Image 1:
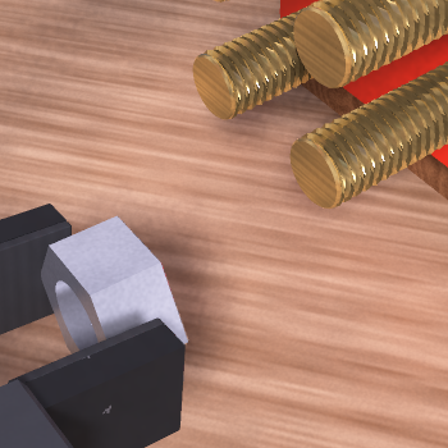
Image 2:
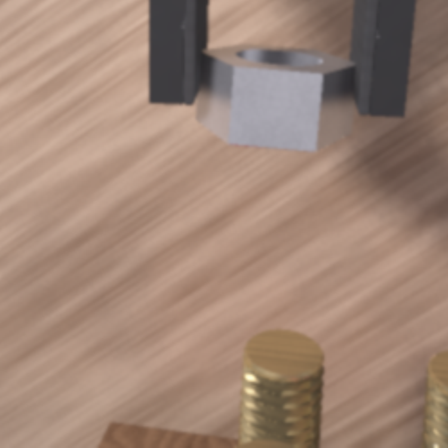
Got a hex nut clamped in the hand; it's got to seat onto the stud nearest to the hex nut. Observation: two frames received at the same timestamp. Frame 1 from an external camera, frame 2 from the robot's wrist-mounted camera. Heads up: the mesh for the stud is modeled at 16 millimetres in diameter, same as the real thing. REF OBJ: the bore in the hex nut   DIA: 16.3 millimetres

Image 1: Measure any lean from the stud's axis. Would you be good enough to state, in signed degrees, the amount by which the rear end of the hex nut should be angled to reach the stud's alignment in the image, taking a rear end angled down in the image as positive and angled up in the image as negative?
+3°
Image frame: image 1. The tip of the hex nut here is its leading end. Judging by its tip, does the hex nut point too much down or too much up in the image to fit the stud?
down
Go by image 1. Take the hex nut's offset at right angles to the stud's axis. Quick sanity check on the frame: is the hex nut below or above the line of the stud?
Below
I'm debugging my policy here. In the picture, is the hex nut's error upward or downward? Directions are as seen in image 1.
Downward
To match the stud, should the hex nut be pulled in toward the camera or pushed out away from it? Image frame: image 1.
Pushed out
